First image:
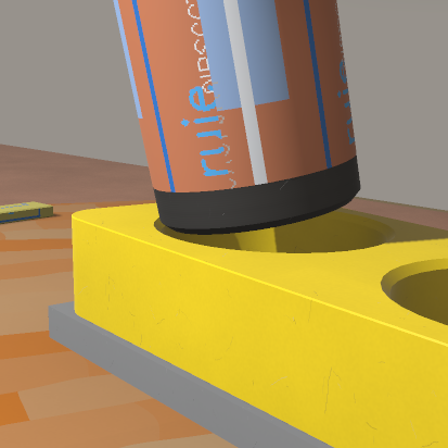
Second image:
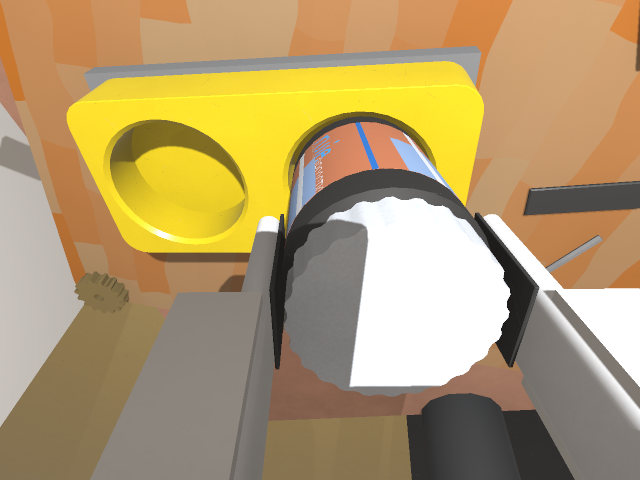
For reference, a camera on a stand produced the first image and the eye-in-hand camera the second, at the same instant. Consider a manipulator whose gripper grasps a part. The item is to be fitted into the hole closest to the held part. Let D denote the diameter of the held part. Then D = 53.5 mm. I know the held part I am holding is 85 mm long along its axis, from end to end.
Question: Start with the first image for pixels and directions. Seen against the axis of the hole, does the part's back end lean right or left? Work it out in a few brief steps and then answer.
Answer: Leading end at (261, 208)
30 mm back along its center line: (242, 93)
If it were straight, that would be at (265, 91)
The difference has a component of 23.5 px left
At about 3.94 px/mm, that's 23.5 / 3.94 = 6.0 mm
Its back end leans asin(6.0 / 30) = 12° that way, so its leading end points right
Answer: Left
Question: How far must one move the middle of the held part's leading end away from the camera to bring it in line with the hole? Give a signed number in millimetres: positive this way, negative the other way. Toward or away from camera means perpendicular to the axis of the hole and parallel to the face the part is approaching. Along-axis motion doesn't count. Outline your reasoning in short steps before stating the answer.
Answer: The first image: leading end at (261, 208), hole at (275, 225)
The second image: leading end at (358, 182), hole at (358, 186)
Let g be the gap along the axis, d the offset away from the first image's camera, and s the offset to the right in the first image
s ≈ -3.8 mm
In the first image it looks 4.4 mm out along the axis: 0.98 g + 0.19 d = 4.4
In the second image it looks -0.1 mm across the axis (right is positive): 0.76 d - 0.65 s = -0.1
Solving: g = 5.1 mm, d = -3.4 mm
Answer: 3.4
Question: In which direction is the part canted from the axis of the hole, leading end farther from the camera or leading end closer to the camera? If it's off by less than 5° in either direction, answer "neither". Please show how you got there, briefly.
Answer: If it were straight, the part would be seen about 80° from end-on
It's seen about 79° from end-on
Its back end leans 80 - 79 = 1° closer to the camera, so its leading end points farther from the camera
Answer: neither
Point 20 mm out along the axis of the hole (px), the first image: (278, 151)
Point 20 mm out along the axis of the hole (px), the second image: (357, 213)
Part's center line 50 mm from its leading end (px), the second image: (374, 243)
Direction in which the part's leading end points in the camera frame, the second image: [-0.01, -0.51, 0.86]
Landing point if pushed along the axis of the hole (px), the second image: (358, 175)
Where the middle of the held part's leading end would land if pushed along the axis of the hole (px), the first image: (261, 227)
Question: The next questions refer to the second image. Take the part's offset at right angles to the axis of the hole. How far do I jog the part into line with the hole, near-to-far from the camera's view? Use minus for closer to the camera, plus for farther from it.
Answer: +5.1 mm
